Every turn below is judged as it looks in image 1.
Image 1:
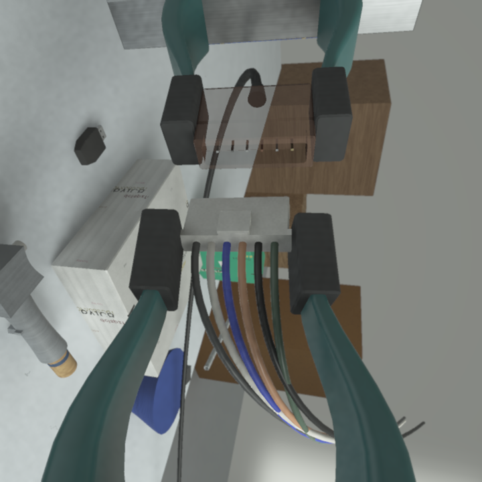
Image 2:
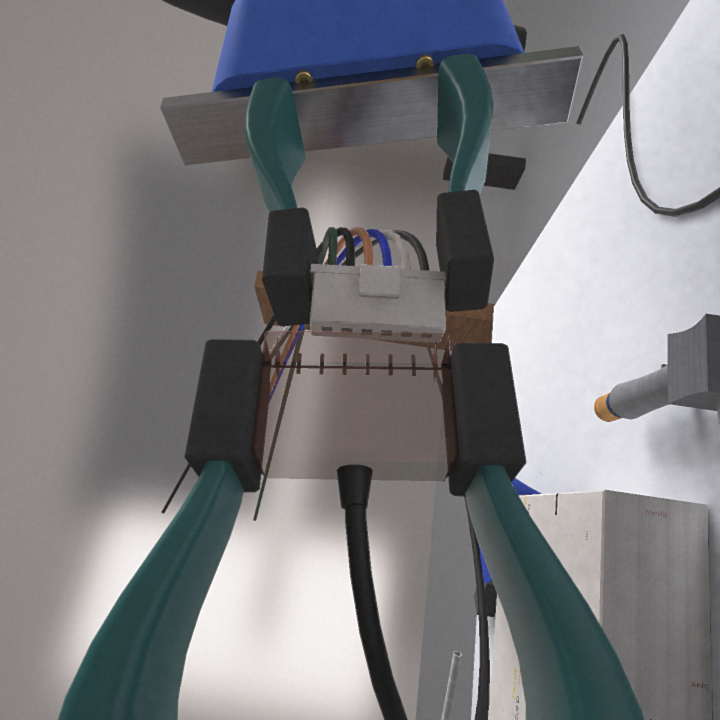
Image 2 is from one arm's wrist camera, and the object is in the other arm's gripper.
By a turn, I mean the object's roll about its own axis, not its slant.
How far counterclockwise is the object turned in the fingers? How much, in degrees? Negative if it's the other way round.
8
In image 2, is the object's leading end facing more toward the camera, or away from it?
Toward
